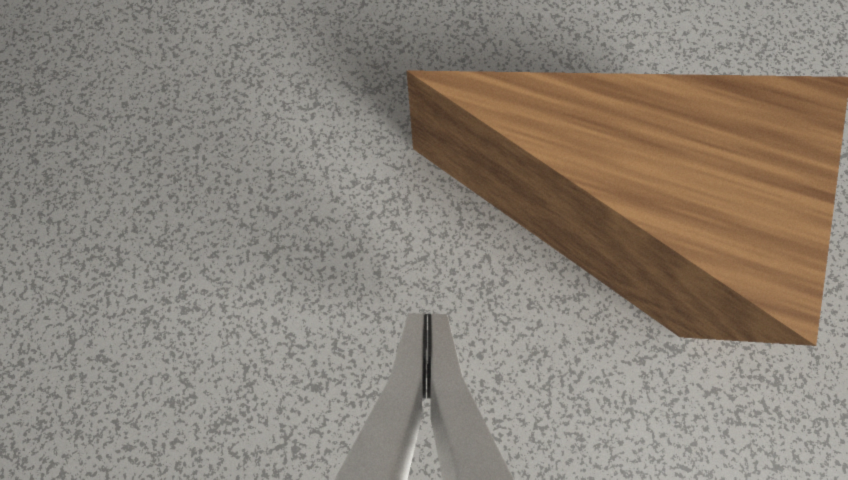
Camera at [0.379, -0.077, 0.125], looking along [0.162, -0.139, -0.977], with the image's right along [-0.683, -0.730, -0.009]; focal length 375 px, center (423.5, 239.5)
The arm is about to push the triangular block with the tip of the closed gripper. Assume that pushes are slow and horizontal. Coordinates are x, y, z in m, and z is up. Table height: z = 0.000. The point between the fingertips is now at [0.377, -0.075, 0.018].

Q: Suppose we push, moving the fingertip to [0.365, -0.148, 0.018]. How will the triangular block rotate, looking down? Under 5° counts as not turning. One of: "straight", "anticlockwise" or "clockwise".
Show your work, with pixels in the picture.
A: The push goes from [427, 332] to [632, 189].
In the picture, it goes mostly right.
The center of mass is at [633, 187]. Projected to the push's height, it's at [626, 191].
The push's line passes through the center of mass.
Pushing right, through the center of mass, slides it with almost no turn.
Answer: straight
